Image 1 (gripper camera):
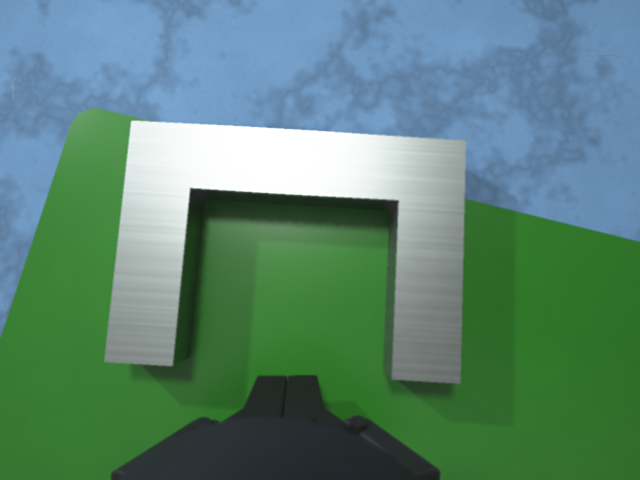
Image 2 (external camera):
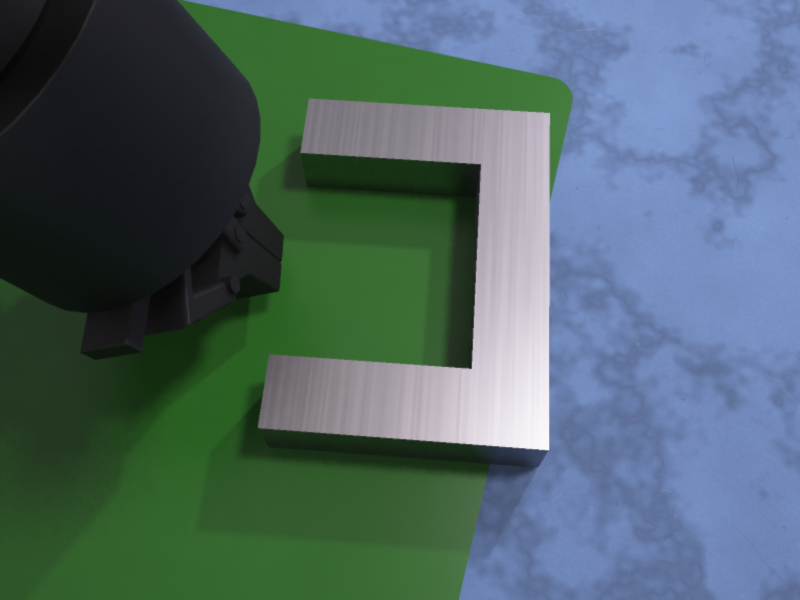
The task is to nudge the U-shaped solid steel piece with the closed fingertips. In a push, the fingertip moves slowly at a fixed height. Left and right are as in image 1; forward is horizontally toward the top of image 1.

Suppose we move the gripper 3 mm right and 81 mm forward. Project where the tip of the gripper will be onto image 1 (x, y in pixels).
[297, 160]

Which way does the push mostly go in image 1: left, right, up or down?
up

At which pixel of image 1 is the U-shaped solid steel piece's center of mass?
[293, 225]

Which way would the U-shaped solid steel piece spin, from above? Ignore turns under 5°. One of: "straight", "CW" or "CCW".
straight
